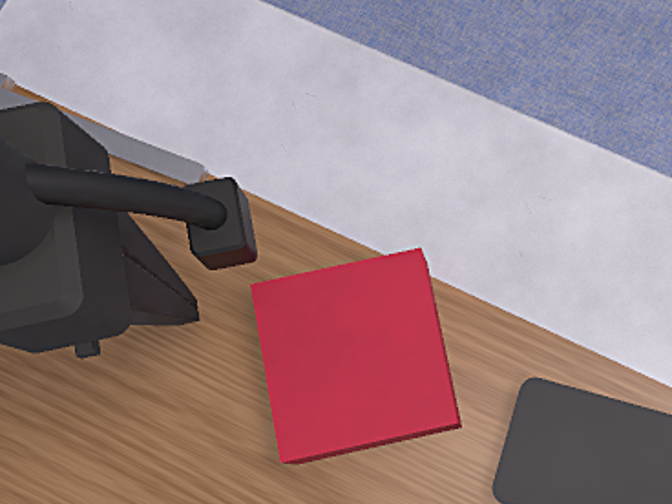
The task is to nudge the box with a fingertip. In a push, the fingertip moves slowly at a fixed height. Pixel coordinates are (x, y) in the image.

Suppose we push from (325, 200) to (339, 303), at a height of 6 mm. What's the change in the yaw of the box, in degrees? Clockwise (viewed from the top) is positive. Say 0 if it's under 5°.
0
